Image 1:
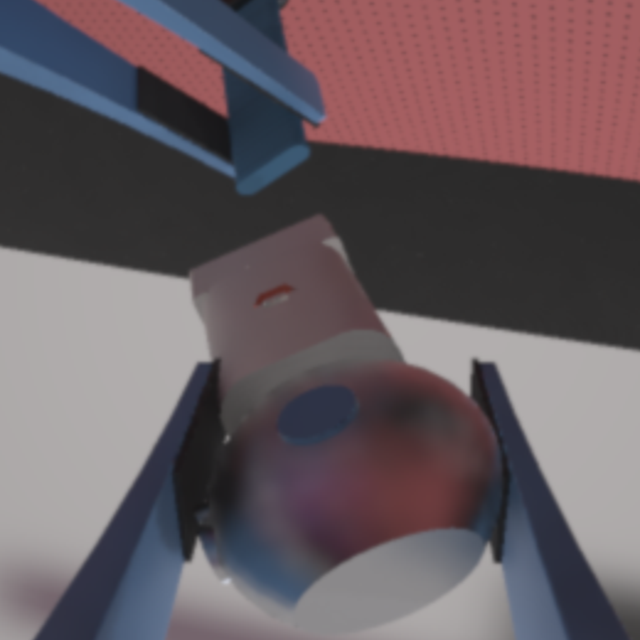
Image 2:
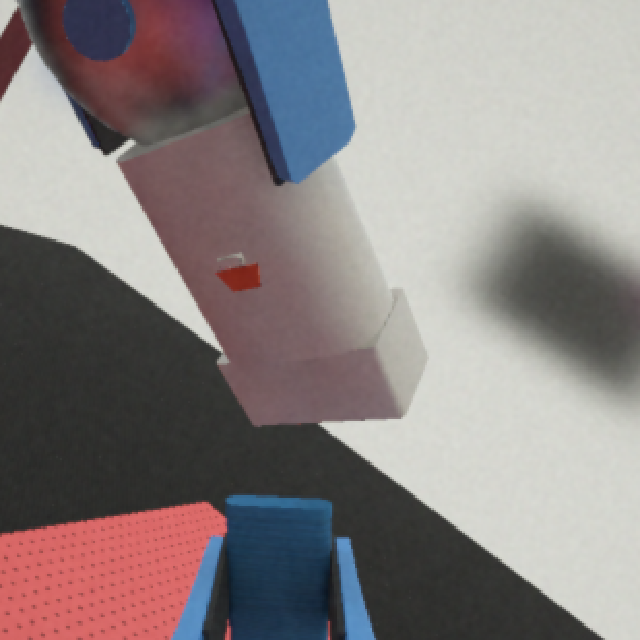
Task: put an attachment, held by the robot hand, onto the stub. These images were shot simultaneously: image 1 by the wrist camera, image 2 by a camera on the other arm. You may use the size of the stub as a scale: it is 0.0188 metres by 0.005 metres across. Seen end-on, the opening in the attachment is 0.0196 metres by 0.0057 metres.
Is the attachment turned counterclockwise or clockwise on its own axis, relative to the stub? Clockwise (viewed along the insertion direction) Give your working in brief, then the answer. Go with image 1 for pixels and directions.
Across its leading end, its midline runs from [203, 304] to [336, 246]
Matched to the stub, that would run from [220, 325] to [321, 224]
So it's rolled about 23° clockwise
Answer: clockwise
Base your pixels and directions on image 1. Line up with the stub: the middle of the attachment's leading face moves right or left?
right
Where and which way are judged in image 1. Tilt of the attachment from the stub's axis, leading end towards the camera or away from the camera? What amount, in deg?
away, 32 deg
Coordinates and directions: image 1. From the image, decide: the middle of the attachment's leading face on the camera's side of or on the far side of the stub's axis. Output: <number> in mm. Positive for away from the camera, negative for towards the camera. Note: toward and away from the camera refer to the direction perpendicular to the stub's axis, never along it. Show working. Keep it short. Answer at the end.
Image 1: leading end at [269, 275], stub at [272, 170]
Image 2: leading end at [339, 391], stub at [278, 502]
Let g be the gap along the axis, d the offset away from image 1's camera, and s the offset to the right in image 1
s ≈ -4.1 mm
In image 1 it looks 21.4 mm out along the axis: 0.74 g + 0.67 d + 0.01 s = 21.4
In image 2 it looks 10.6 mm across the axis (right is positive): 0.66 d - 0.75 s = 10.6
Solving: g = 18.7 mm, d = 11.4 mm
Answer: 11.4
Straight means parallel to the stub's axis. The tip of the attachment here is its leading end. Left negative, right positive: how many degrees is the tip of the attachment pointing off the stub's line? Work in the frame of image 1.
-5°
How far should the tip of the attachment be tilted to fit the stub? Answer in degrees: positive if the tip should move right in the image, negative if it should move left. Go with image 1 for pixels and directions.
+5°
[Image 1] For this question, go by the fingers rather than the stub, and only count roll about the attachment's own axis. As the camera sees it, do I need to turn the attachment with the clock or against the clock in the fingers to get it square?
with
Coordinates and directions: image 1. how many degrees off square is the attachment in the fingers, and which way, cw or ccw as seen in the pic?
20° ccw
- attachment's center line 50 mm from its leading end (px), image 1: [314, 393]
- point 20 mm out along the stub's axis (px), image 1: [285, 245]
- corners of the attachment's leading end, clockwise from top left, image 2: [286, 369], [431, 355], [405, 420], [250, 427]
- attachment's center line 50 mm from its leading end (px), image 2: [212, 135]
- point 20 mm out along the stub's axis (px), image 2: [279, 390]
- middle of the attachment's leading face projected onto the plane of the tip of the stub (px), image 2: [336, 490]
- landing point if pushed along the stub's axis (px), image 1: [259, 207]
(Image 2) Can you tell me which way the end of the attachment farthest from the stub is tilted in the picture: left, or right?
Left
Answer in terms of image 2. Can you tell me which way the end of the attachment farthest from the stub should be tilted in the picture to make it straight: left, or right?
Right
